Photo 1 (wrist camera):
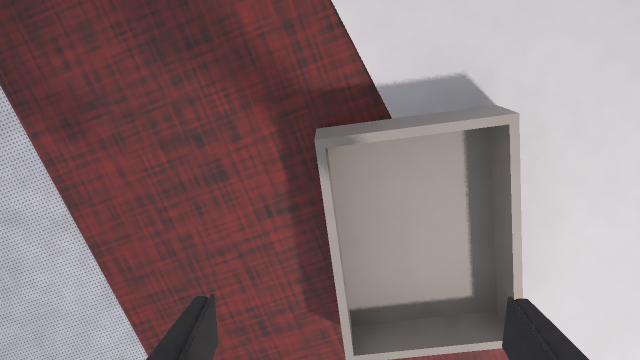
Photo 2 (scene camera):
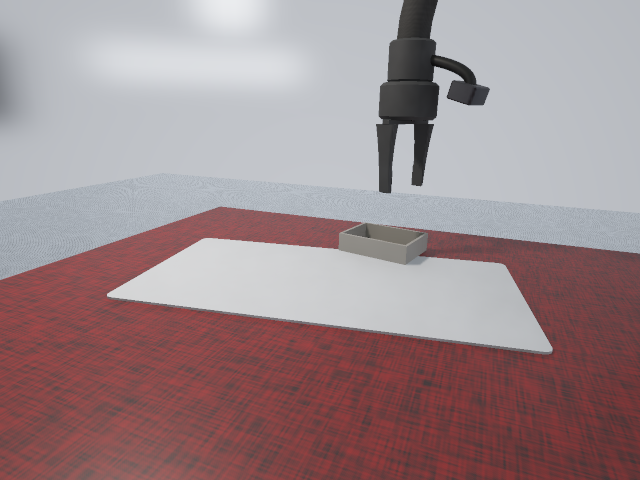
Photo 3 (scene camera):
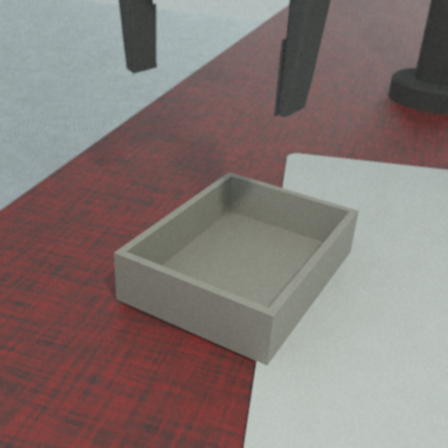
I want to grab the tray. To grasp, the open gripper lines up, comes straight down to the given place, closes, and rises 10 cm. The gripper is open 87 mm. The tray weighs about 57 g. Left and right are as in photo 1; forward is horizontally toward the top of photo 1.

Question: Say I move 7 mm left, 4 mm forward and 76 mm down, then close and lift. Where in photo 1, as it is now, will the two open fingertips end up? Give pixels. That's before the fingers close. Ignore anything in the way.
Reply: [239, 218] and [429, 219]

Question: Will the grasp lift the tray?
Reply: Yes
